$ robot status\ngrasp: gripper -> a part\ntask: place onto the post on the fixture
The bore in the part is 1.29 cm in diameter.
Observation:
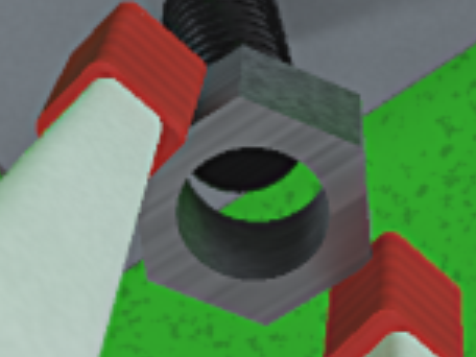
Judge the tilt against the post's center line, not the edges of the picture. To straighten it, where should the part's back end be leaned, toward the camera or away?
It should be leaned away from the camera.
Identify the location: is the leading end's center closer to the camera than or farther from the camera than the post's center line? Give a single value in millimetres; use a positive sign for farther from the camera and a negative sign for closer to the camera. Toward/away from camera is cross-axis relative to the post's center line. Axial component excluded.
-0.5
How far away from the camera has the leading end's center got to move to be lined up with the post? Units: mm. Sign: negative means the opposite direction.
0.5
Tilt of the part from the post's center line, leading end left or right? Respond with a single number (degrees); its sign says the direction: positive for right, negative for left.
7
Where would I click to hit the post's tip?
(243,141)
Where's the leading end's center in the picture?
(256,157)
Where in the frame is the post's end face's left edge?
(180,153)
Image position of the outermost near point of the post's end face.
(233,87)
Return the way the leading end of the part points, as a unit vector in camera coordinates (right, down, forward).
[-0.05, -0.46, 0.88]
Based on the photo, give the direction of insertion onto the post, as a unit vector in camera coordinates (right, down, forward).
[-0.18, -0.53, 0.83]
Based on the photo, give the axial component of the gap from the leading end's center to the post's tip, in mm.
3.8 mm
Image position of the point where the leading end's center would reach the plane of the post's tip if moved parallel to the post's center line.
(252,135)
